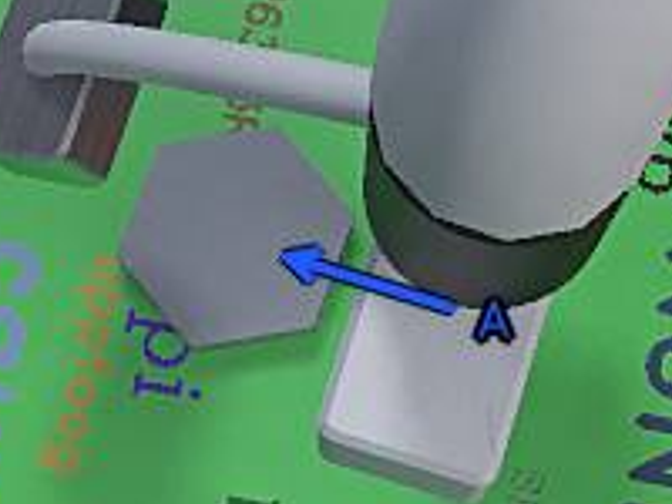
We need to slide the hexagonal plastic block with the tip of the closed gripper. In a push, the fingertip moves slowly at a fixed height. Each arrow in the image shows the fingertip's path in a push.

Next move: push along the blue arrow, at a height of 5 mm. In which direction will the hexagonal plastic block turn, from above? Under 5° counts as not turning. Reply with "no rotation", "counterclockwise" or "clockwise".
no rotation
